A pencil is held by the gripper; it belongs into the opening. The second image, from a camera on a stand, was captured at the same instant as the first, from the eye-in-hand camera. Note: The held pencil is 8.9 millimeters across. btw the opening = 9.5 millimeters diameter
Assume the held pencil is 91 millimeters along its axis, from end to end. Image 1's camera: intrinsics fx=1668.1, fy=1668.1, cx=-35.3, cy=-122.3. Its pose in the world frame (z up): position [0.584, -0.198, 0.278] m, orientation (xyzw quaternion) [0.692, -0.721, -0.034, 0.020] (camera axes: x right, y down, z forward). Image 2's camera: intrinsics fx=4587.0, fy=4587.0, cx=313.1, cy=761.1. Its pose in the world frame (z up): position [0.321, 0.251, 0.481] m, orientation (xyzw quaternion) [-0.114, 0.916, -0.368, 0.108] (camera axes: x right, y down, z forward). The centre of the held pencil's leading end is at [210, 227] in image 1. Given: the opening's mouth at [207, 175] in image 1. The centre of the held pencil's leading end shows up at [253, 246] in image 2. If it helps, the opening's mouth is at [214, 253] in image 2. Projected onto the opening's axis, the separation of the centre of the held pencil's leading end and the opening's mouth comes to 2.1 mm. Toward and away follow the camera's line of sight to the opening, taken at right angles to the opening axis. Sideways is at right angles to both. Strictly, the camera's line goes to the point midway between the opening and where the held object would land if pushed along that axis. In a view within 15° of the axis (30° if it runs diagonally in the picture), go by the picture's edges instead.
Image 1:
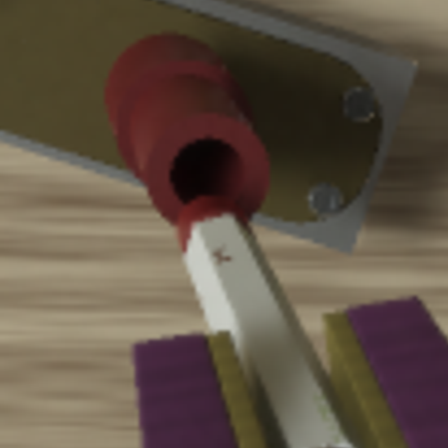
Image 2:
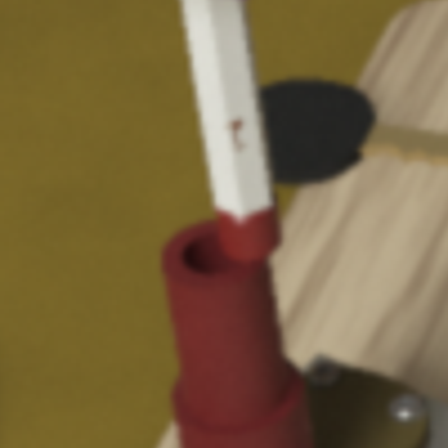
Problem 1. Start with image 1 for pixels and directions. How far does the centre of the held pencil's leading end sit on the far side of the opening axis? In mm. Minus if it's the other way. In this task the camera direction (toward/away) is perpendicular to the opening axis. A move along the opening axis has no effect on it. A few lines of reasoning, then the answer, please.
Image 1: leading end at [210, 227], opening at [207, 175]
Image 2: leading end at [253, 246], opening at [214, 253]
Let g be the gap along the axis, d the offset away from image 1's camera, and s the offset to the right in image 1
s ≈ -2.5 mm
In image 1 it looks 5.9 mm out along the axis: 0.28 g + 0.96 d + 0.02 s = 5.9
In image 2 it looks 0.1 mm out along the axis: 0.78 g - 0.01 d + 0.62 s = 0.1
Solving: g = 2.2 mm, d = 5.6 mm
Answer: 5.6

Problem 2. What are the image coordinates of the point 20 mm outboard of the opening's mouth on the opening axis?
[230, 219]

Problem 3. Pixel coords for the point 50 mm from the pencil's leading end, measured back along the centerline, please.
[278, 377]

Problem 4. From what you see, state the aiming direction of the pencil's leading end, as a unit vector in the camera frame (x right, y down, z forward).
[0.02, -0.08, 1.00]

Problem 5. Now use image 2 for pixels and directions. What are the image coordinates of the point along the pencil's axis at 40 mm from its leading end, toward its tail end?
[217, 17]

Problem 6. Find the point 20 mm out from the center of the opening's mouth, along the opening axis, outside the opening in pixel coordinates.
[196, 142]

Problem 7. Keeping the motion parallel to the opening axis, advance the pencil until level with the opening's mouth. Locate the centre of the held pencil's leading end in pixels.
[255, 258]

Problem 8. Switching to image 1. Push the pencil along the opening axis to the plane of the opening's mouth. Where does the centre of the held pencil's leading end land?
[208, 222]
